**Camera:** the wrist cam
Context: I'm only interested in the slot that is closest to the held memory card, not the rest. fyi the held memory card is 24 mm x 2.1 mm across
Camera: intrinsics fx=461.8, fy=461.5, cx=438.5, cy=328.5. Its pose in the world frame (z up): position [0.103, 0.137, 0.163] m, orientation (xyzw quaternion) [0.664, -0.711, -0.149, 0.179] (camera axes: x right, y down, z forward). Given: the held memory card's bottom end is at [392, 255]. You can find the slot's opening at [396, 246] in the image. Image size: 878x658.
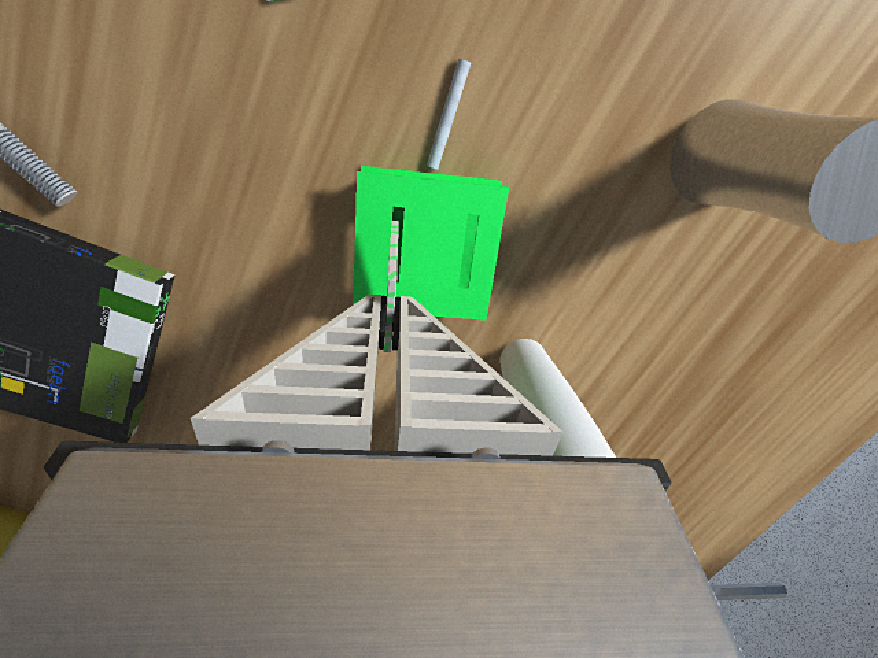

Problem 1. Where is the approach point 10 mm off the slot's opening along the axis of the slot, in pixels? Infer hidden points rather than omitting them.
[395, 255]
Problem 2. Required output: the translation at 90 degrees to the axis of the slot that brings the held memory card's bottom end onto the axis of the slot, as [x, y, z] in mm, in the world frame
[0.5, -0.9, 0.0]
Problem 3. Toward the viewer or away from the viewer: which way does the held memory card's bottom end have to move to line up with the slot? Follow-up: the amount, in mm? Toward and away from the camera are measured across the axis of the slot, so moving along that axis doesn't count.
Toward, 1 mm
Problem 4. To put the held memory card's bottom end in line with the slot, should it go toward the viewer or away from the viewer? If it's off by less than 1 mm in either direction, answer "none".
none
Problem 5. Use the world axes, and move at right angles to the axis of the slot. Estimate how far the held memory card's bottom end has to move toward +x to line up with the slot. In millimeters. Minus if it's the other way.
0
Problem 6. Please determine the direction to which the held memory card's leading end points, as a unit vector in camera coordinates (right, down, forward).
[-0.05, -0.63, 0.77]
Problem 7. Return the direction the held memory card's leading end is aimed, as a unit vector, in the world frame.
[0.21, -0.01, -0.98]
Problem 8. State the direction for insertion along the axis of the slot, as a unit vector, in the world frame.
[0.00, 0.00, -1.00]
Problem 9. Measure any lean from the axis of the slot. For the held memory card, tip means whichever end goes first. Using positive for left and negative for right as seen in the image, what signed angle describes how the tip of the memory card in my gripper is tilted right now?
1.7°
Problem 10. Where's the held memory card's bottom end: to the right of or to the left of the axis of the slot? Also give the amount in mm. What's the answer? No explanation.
Left, 1 mm
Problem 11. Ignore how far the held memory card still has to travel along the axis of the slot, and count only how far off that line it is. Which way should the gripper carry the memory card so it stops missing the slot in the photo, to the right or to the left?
It should carry it to the right.
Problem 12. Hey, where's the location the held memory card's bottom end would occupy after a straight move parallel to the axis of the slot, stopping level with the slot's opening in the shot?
[393, 247]
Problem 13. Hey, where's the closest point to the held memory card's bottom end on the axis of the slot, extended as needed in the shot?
[395, 254]
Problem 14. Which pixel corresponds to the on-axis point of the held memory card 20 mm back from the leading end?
[390, 292]
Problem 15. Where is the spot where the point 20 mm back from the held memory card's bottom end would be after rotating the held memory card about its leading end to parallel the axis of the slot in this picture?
[390, 278]
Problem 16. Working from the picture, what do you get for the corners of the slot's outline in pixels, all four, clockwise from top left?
[392, 206], [404, 207], [398, 283], [388, 282]
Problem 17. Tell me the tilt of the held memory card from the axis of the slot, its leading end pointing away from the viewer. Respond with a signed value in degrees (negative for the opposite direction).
-12.3
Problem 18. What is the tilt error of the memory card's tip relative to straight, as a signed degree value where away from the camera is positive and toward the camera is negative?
-12.3°
